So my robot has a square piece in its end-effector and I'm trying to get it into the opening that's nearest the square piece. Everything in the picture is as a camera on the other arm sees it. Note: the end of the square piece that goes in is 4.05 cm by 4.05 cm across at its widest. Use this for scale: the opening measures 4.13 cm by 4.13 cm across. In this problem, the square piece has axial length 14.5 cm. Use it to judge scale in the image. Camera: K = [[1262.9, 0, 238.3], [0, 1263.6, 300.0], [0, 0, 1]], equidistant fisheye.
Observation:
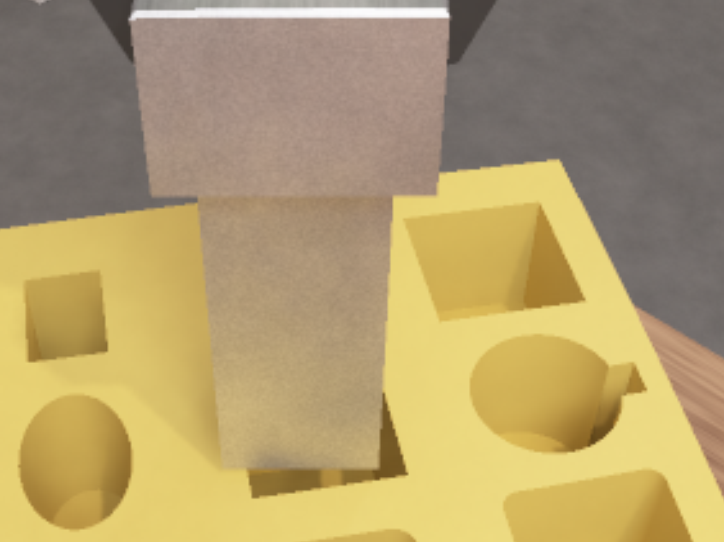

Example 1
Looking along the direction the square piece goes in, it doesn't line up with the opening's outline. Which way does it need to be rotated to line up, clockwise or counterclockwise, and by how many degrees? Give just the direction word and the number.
counterclockwise 11.1
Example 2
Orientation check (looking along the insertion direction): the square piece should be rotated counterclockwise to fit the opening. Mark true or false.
True
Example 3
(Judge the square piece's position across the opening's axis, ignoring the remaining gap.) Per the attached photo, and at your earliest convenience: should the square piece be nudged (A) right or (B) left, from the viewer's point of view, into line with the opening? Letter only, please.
A
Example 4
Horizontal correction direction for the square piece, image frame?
right
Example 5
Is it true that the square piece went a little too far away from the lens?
Yes
